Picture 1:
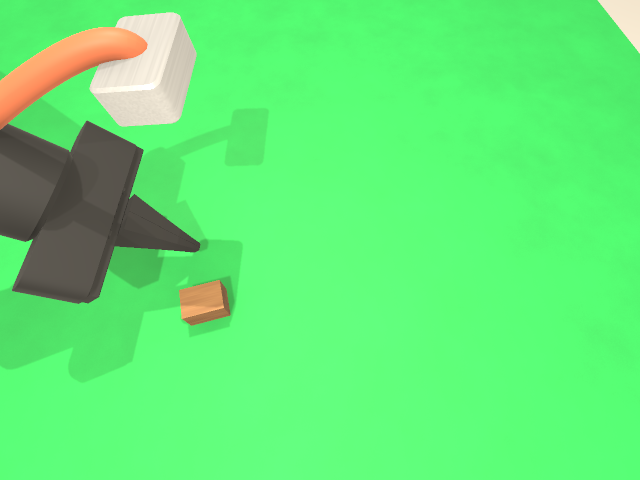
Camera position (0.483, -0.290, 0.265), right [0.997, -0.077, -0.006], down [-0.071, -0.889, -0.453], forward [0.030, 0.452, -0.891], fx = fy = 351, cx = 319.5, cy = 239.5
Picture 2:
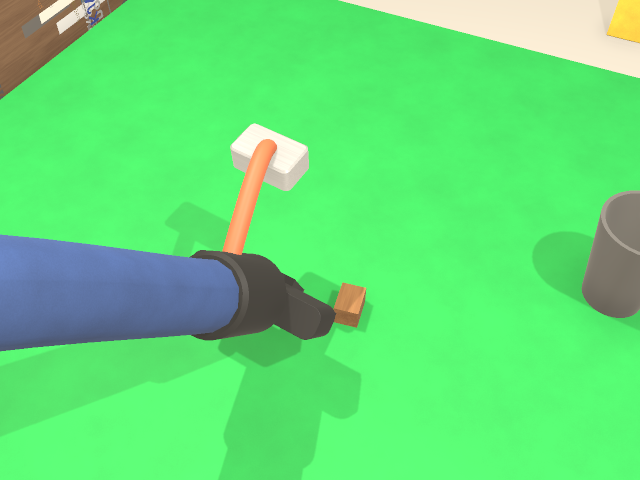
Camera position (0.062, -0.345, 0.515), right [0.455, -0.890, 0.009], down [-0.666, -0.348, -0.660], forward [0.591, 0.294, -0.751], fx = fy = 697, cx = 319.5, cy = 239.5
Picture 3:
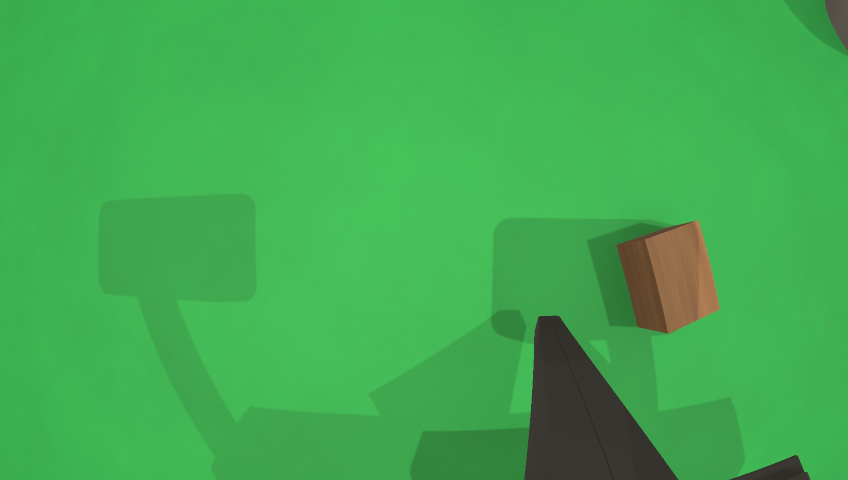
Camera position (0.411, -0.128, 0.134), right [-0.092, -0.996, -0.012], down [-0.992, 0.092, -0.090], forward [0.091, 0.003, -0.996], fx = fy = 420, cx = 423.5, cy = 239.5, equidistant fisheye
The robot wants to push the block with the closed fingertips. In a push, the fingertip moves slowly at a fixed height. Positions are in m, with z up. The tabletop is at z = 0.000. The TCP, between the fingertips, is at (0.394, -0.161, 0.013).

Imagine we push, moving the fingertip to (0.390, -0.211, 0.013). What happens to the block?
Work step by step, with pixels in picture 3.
The push goes from (545, 321) to (684, 312).
In picture 3, it goes mostly right.
The center of mass is at (668, 276).
The push's line passes below the center of mass.
Pushing right, below the center of mass, turns it counterclockwise.
Answer: It slides, and turns counterclockwise by about 40° (seen from above).
